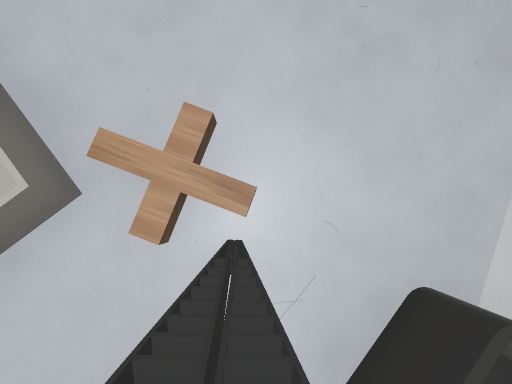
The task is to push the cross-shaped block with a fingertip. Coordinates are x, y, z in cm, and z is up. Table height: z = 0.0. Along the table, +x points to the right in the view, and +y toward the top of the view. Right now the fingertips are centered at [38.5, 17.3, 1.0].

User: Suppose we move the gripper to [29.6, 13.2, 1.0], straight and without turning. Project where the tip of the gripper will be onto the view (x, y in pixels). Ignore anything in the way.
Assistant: [88, 316]

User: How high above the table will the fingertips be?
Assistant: 1.0 cm

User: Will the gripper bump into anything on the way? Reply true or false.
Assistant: false
